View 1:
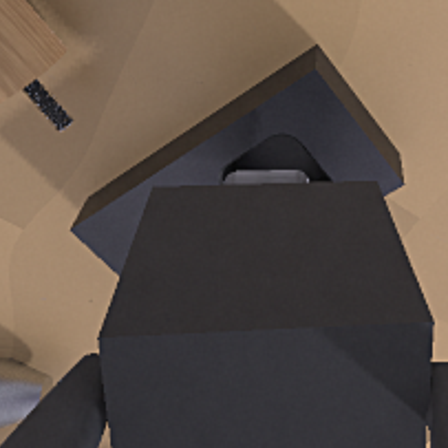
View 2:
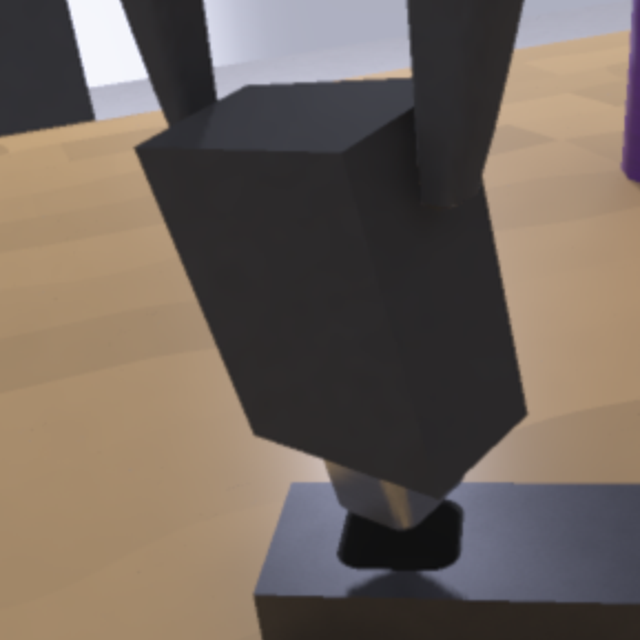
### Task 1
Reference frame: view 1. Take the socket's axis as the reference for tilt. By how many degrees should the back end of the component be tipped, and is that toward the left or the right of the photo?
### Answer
4.2°, toward the left.

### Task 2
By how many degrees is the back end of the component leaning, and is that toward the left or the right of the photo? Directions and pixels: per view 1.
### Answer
4.2°, toward the right.

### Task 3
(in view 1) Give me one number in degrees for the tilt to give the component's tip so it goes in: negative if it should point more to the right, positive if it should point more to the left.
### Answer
-4.2°

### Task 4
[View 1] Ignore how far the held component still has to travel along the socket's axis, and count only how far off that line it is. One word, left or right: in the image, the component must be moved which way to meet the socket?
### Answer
right

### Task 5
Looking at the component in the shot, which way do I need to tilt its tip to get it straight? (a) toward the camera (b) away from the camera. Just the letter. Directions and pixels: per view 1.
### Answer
a

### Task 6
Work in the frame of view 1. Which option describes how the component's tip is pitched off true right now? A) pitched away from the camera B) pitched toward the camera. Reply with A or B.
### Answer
A

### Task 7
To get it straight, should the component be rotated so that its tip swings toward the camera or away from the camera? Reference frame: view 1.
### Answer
Toward the camera
